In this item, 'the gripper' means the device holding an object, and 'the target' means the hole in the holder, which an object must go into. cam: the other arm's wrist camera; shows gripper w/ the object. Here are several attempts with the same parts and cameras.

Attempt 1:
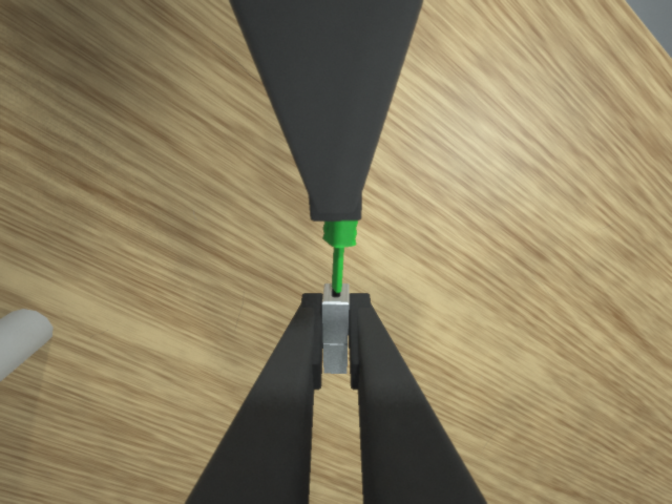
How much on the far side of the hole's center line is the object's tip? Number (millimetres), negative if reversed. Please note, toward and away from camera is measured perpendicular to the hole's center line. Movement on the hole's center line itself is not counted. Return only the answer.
-1
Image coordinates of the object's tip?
(336, 289)
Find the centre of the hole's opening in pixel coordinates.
(336, 292)
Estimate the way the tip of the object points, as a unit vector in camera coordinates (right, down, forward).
[-0.05, 0.93, 0.37]

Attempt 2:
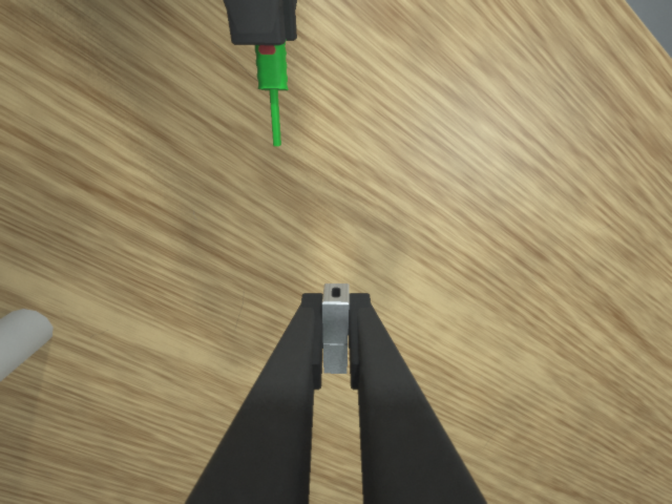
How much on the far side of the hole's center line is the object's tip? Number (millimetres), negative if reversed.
21
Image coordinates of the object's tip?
(277, 145)
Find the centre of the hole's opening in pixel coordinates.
(336, 292)
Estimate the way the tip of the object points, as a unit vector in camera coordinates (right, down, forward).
[0.00, 0.92, 0.39]

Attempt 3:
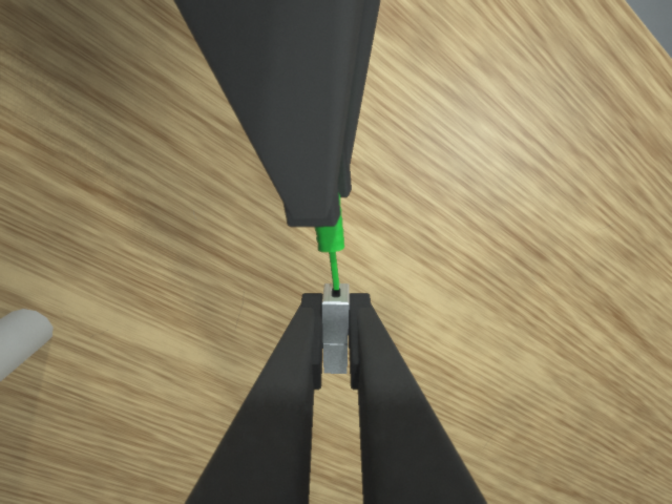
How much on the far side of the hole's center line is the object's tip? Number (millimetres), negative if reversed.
3
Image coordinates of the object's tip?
(336, 286)
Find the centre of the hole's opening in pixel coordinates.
(336, 292)
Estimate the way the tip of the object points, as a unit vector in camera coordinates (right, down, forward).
[0.10, 0.86, 0.50]

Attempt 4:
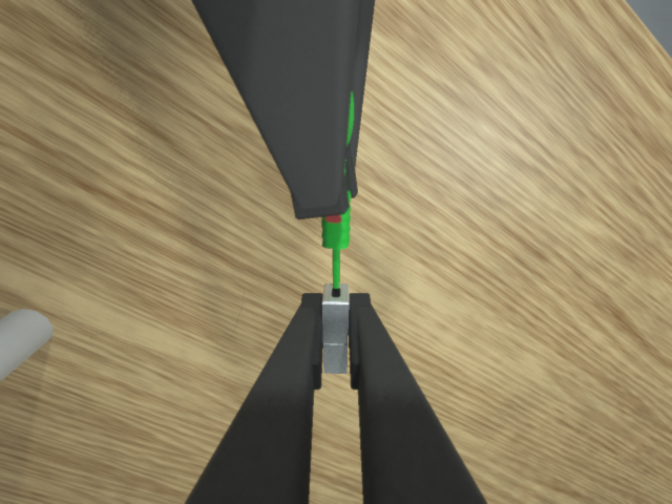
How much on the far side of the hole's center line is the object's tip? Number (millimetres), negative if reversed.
3
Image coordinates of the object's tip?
(336, 284)
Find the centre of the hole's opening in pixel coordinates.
(336, 292)
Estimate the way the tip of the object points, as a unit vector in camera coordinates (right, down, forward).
[0.00, 0.88, 0.47]

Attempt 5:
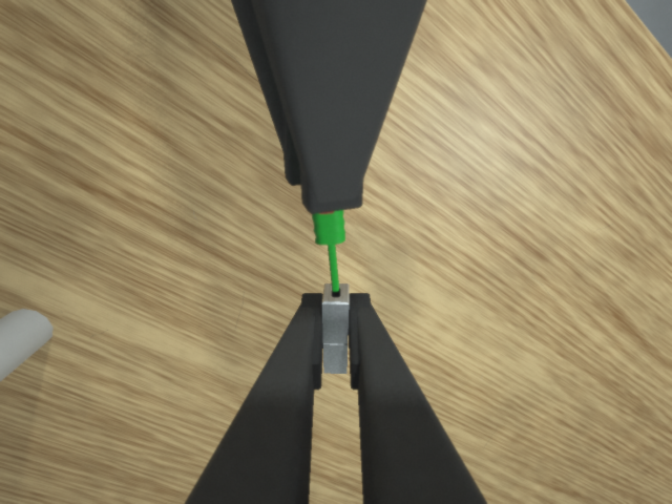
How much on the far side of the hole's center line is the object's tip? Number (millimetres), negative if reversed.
-6
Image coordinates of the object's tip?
(335, 287)
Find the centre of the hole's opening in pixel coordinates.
(336, 292)
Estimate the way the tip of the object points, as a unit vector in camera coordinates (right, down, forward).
[0.08, 0.90, 0.42]

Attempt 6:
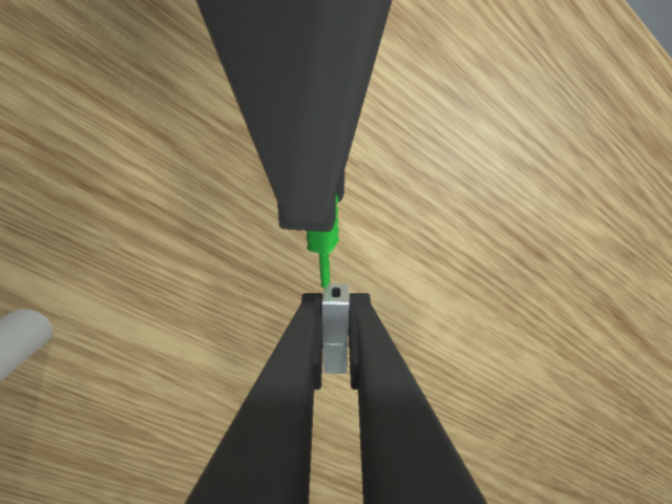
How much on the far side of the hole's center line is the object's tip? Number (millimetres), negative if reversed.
3
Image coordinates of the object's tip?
(325, 284)
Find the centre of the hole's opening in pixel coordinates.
(336, 292)
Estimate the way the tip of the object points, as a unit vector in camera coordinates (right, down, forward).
[0.03, 0.82, 0.57]

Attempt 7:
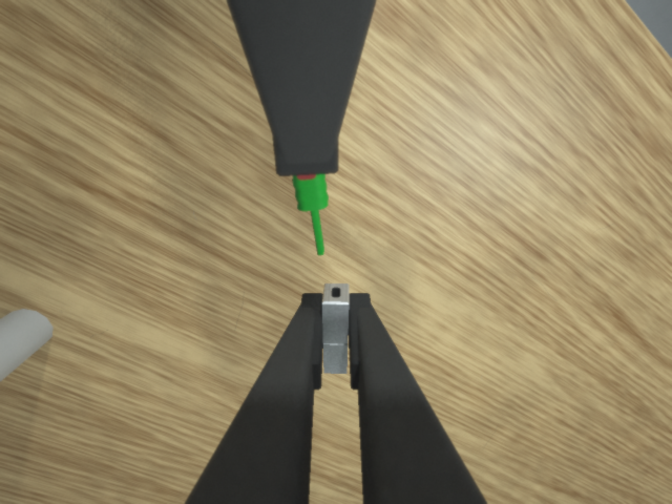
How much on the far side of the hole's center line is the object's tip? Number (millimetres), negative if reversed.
-1
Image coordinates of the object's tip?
(321, 251)
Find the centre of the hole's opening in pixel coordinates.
(336, 292)
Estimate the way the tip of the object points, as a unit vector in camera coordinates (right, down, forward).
[0.10, 0.82, 0.56]

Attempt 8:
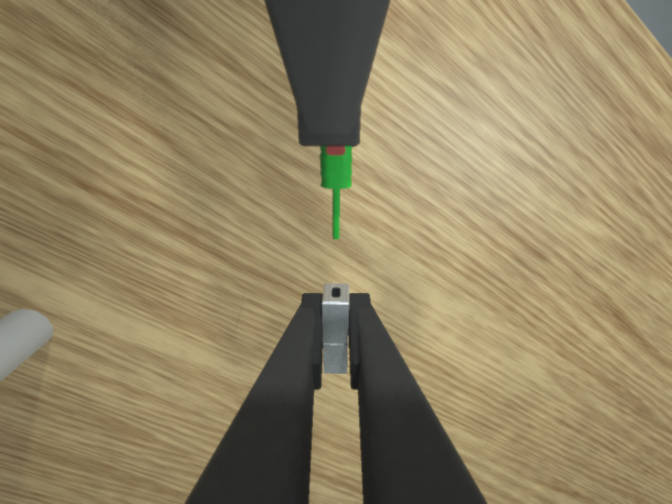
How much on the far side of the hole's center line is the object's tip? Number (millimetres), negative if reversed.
0
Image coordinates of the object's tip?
(336, 236)
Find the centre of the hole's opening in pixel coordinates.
(336, 292)
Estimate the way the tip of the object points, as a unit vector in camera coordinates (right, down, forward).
[0.00, 0.87, 0.50]
